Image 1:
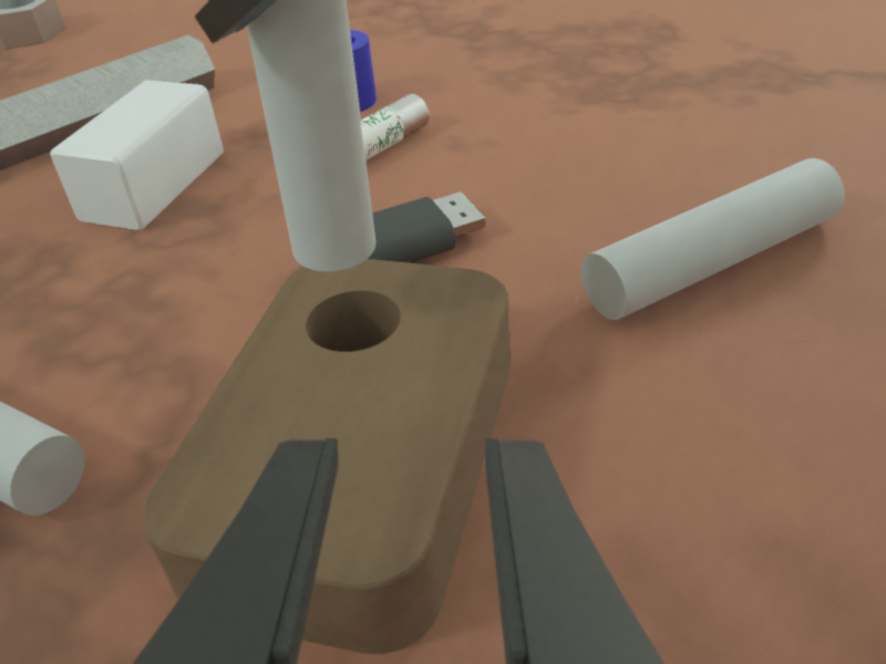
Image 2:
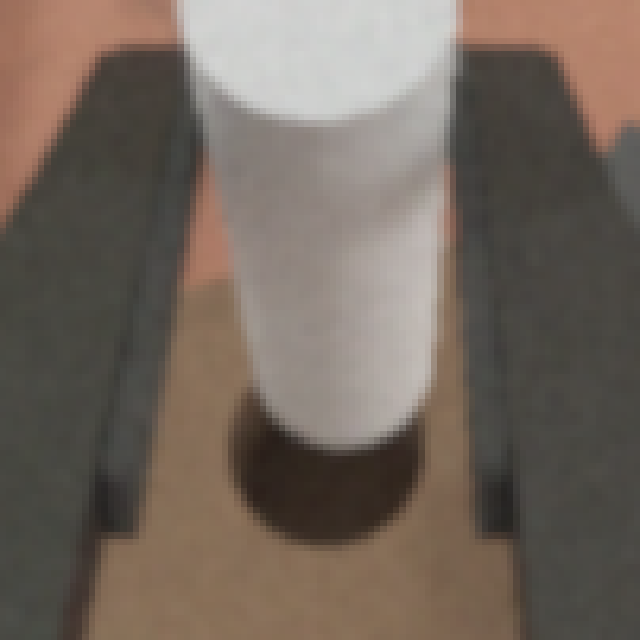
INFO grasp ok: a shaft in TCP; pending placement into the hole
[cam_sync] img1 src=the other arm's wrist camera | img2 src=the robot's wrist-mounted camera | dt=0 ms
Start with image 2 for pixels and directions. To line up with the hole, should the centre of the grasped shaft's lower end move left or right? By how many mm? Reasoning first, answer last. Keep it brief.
Lower end at [342, 355], hole at [326, 443]
Gap along the axis ≈ 15.4 mm
Pushed straight in, it lands at [345, 410]
Its miss has a component of 21.2 px right
Scale that way ≈ 10.67 px/mm
Offset = 21.2 / 10.67 = 2.0 mm
=> left, 2.0 mm
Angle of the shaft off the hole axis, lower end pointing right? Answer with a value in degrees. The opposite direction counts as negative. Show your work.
Lower end at [342, 355]
50 mm back along its center line: [326, 109]
If it were straight, that would be at [328, 87]
The difference has a component of 3.9 px left
At about 15.88 px/mm, that's 3.9 / 15.88 = 0.2 mm
Its top leans asin(0.2 / 50) = 0° that way
=> 0
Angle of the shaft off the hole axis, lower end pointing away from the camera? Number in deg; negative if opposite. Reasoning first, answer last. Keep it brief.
If it were straight, the shaft would be seen about 19° from end-on
It's seen about 17° from end-on
Its top leans 19 - 17 = 2° towards the camera, so its lower end points away from the camera
=> 2
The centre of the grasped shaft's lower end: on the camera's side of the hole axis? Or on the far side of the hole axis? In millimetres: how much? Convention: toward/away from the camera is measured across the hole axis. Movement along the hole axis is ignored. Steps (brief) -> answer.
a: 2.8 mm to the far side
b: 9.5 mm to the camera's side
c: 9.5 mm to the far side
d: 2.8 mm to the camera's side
Image 2: lower end at [342, 355], hole at [326, 443]
Image 1: lower end at [334, 245], hole at [353, 320]
Let g be the gap along the axis, d the offset away from image 2's camera, and s the offset to the right in image 2
s ≈ 2.0 mm
In image 2 it looks 7.0 mm out along the axis: 0.28 g + 0.96 d - 0.02 s = 7.0
In image 1 it looks 14.1 mm out along the axis: 0.78 g + 0.39 d + 0.49 s = 14.1
Solving: g = 15.4 mm, d = 2.8 mm
=> a
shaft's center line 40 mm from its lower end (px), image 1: [299, 35]
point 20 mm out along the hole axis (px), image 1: [337, 234]
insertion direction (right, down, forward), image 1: [0.08, 0.76, 0.65]
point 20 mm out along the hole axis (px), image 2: [320, 372]
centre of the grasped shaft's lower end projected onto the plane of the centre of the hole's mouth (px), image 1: [346, 310]
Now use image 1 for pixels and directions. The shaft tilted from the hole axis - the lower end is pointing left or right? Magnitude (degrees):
left, 1°
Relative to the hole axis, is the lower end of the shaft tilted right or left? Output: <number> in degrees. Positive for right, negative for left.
-1
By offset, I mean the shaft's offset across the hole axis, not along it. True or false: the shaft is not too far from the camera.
False
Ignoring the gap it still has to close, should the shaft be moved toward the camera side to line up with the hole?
Yes
